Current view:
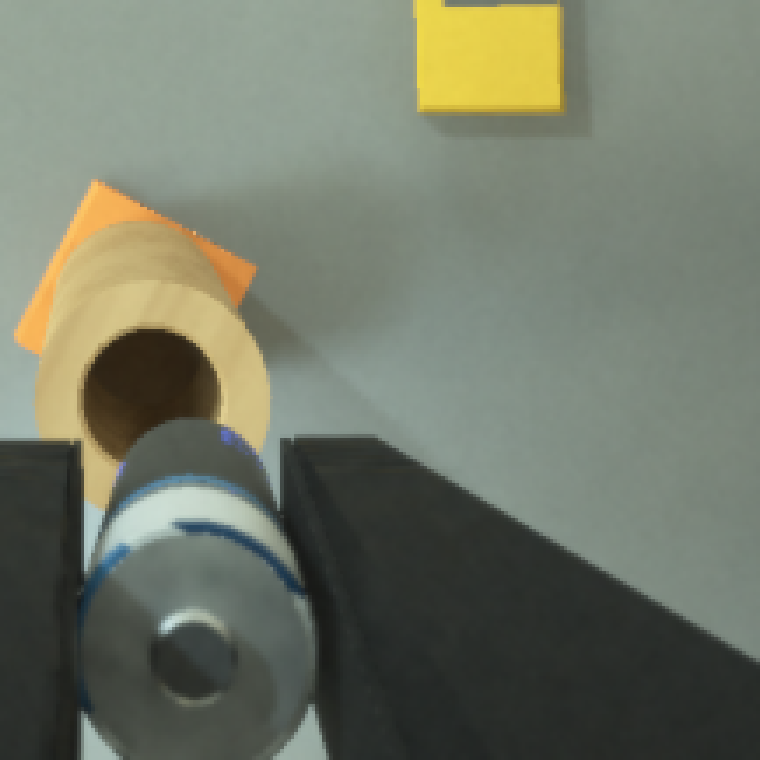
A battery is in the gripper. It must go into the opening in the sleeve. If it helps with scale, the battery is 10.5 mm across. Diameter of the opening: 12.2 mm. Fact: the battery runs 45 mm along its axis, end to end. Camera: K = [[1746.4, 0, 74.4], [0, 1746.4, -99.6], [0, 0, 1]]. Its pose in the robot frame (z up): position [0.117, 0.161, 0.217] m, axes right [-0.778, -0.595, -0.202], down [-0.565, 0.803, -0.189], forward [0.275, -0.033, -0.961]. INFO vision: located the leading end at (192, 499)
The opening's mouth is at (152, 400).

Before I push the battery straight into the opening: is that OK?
Not yet. Tilt the battery's rear end 3° right and 6° toward the bottom of the picture, pivoting on its leading end. Move the battery 2 mm left. Then guide it straight in.

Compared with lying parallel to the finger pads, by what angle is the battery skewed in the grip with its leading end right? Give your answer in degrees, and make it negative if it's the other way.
+3

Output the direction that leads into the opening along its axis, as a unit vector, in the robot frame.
[0.21, 0.03, -0.98]

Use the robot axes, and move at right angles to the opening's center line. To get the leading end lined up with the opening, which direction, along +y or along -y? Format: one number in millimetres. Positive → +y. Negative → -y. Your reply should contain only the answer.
+1

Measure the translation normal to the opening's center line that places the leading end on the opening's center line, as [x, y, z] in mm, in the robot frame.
[1.1, 1.2, 0.3]

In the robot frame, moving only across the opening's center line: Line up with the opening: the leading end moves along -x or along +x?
+x

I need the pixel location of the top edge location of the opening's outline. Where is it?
(151, 329)

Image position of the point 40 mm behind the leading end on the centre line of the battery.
(193, 631)

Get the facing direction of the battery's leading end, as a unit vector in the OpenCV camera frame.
[0.07, 0.19, 0.98]

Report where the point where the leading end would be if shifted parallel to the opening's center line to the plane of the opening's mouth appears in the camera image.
(171, 397)
